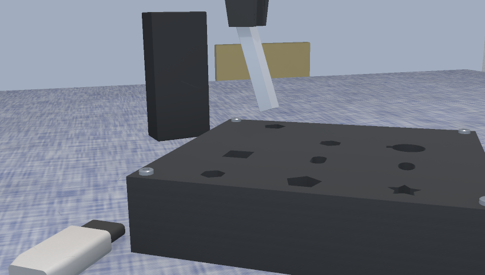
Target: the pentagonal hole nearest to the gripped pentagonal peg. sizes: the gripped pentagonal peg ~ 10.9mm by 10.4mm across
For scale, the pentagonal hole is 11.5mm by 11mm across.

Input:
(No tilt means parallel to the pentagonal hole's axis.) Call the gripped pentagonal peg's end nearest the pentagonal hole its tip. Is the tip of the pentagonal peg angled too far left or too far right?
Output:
Too far right
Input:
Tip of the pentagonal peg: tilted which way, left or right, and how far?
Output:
16° to the right
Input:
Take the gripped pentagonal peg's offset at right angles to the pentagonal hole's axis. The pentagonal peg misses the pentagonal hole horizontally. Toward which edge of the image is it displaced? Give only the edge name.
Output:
left
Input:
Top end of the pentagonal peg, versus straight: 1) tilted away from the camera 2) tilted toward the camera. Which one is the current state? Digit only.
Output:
1
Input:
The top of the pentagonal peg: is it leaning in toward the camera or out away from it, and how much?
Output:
Out away from the camera, 11 degrees
